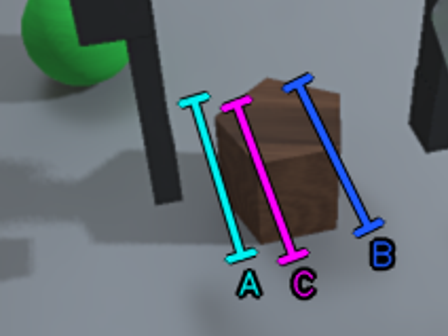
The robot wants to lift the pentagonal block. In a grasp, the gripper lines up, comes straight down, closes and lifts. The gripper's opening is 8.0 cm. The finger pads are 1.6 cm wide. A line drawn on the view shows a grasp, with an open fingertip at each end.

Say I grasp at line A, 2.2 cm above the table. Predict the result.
It slips out as the fingers close.
